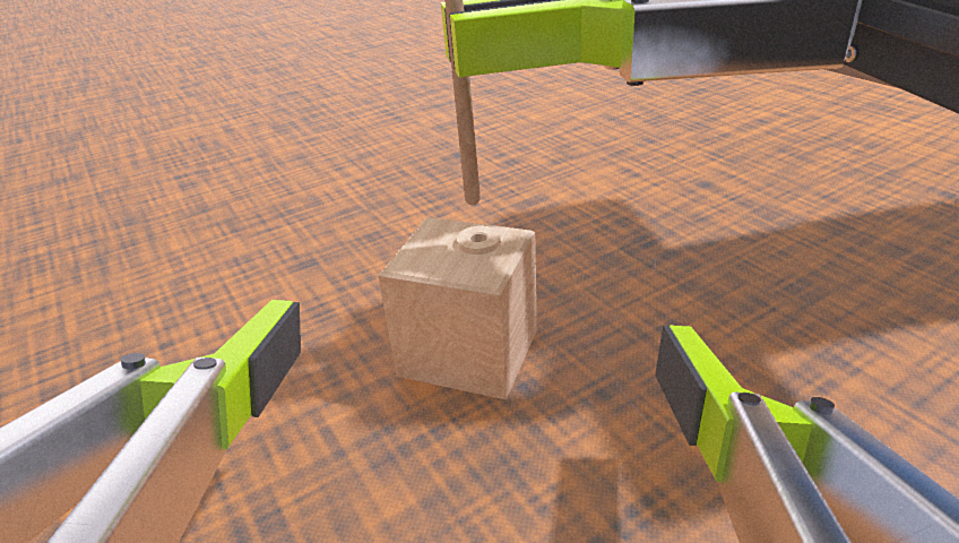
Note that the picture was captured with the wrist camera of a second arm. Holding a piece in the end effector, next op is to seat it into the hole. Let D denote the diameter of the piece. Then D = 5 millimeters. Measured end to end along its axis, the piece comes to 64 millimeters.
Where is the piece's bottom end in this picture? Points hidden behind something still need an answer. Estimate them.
[473, 204]

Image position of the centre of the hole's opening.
[478, 236]

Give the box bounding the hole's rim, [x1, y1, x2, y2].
[470, 232, 486, 241]

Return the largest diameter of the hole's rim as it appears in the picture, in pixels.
16 px

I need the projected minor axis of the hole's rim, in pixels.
8 px

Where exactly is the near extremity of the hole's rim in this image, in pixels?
[478, 241]

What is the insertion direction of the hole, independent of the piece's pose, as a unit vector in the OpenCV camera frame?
[0.06, 0.82, 0.56]

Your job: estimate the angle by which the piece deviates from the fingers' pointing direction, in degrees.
90°

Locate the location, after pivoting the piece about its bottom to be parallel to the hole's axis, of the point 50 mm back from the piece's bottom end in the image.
[460, 43]

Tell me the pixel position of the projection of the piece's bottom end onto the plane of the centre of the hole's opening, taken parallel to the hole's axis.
[475, 236]

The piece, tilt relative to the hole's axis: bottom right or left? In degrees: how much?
right, 1°

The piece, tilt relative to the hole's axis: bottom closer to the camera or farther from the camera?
closer

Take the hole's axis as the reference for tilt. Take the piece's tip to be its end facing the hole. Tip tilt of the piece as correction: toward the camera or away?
As correction, the tip should be tilted 4° away from the camera.

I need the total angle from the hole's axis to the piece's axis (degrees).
4°
